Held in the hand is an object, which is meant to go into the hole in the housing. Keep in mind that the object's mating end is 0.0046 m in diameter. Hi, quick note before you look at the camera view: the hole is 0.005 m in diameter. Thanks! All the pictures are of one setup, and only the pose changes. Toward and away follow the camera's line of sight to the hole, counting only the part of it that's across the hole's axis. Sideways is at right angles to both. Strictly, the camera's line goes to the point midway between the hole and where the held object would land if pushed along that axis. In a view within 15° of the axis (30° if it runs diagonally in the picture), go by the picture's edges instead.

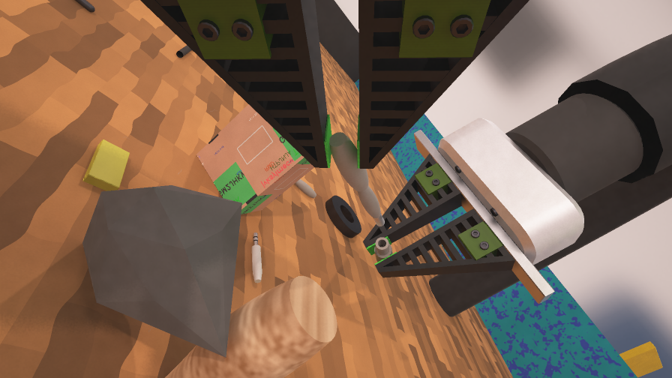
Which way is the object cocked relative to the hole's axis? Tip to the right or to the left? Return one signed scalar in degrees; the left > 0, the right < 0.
-9
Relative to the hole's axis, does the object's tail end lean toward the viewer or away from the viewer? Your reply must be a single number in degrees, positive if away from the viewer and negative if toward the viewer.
1
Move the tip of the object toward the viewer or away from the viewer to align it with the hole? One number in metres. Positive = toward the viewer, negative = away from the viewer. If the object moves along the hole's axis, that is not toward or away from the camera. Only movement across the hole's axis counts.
0.000
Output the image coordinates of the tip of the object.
(380, 222)
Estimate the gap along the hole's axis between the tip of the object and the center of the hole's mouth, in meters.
0.027 m

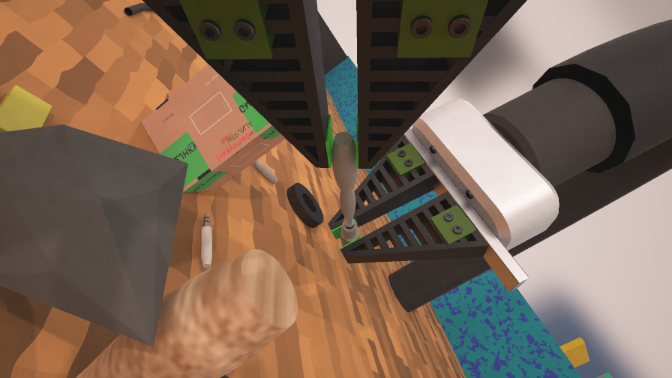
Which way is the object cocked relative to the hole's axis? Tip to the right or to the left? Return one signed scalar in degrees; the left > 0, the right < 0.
0
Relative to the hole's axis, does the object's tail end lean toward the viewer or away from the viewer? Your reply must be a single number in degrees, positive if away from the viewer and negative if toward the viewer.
0
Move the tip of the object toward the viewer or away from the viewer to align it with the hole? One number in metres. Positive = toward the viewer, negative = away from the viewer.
0.000
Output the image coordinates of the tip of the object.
(349, 223)
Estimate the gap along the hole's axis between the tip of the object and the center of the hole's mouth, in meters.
0.002 m

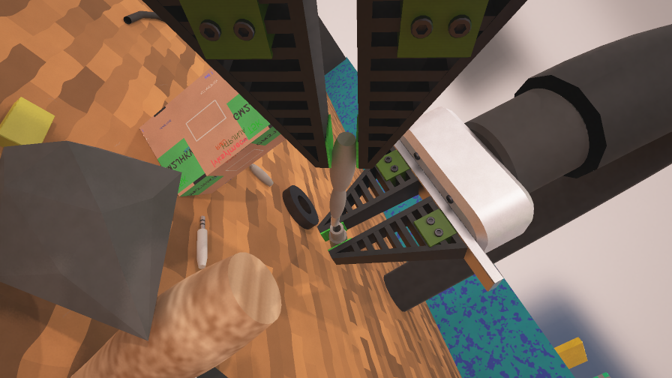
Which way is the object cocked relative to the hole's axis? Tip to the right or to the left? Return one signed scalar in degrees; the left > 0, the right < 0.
7
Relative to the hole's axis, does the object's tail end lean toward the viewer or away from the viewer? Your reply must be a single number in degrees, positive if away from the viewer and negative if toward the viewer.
-1
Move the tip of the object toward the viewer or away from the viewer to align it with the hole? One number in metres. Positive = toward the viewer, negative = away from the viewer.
-0.002
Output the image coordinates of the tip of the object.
(334, 223)
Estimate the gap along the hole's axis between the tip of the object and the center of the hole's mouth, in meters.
0.012 m

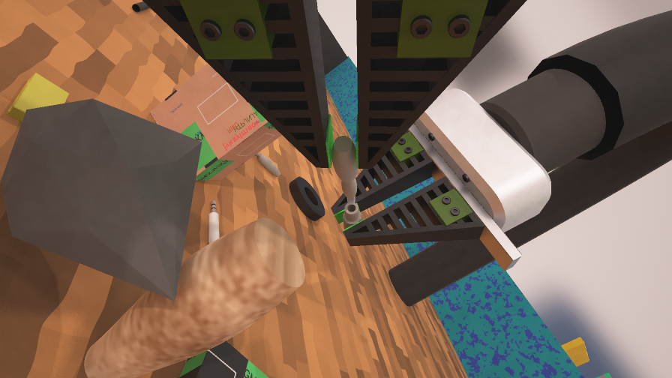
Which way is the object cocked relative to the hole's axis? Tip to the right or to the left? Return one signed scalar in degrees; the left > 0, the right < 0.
-2
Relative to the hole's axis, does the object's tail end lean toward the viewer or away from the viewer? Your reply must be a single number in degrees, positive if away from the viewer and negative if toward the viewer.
-13
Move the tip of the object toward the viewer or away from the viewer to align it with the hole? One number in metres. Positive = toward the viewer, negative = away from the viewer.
0.002
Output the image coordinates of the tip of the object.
(351, 200)
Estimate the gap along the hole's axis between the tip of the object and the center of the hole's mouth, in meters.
0.006 m

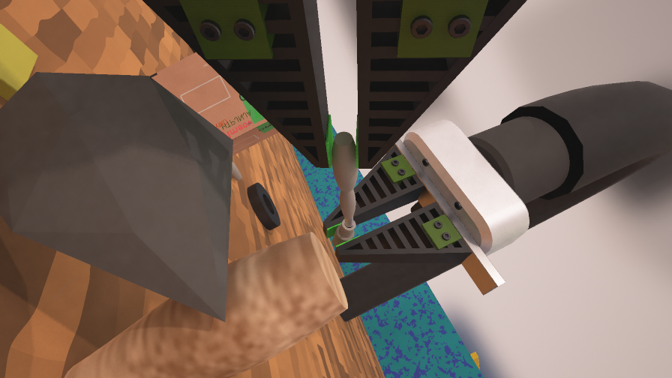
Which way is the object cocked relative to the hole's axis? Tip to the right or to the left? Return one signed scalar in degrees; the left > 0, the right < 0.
-12
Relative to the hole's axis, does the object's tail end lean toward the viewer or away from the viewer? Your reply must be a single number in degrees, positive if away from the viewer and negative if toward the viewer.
-7
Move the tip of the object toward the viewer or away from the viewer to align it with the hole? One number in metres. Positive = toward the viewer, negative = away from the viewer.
-0.004
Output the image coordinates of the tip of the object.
(349, 223)
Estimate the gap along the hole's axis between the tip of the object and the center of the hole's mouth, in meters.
0.007 m

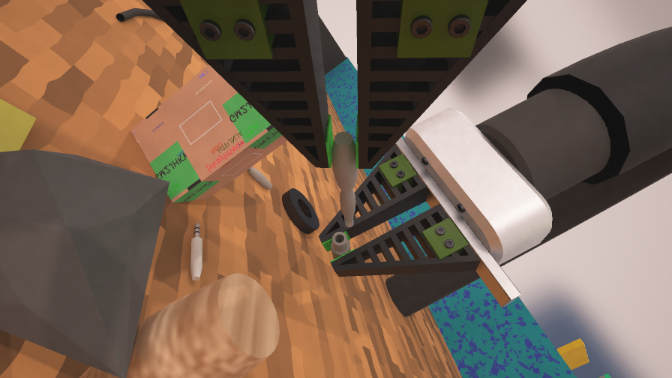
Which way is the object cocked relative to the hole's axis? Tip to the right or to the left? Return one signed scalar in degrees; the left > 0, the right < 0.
0
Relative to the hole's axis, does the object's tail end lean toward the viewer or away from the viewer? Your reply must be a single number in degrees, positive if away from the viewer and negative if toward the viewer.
0
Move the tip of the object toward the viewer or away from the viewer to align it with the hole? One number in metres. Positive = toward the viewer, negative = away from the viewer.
0.007
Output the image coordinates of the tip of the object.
(349, 223)
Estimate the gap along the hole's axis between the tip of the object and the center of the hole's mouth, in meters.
0.002 m

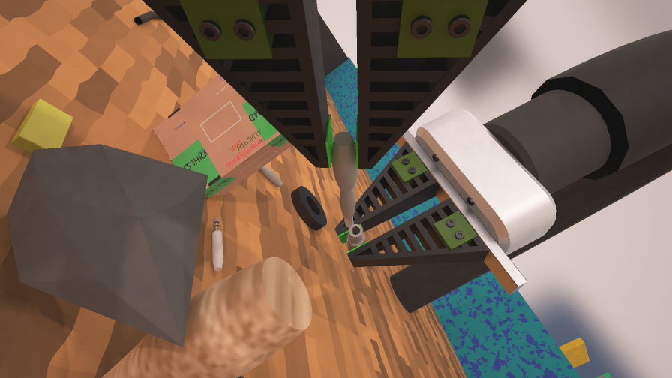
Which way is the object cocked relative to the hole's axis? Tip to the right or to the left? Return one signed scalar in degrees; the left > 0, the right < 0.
0
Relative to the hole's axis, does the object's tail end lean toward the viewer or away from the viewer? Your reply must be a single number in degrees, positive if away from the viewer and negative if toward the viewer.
0
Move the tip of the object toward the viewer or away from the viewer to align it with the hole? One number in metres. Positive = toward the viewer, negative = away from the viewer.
-0.001
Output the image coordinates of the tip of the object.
(349, 223)
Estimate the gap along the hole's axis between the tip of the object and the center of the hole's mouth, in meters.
0.011 m

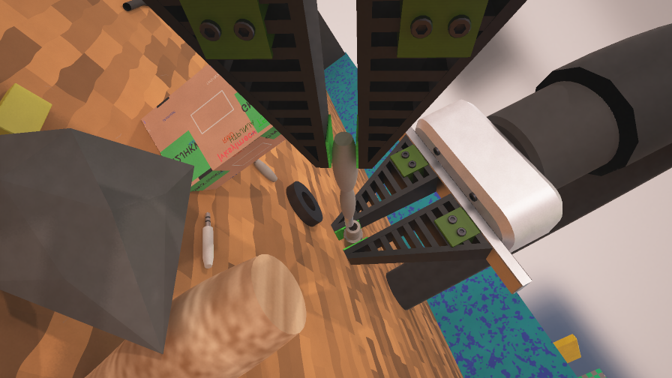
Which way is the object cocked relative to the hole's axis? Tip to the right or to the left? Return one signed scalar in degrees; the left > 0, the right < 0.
-1
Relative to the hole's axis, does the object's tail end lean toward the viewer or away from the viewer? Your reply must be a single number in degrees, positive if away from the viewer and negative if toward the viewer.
1
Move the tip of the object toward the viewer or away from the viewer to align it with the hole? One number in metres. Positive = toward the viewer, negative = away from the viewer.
0.001
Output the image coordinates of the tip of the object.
(349, 223)
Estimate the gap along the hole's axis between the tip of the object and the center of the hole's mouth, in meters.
0.002 m
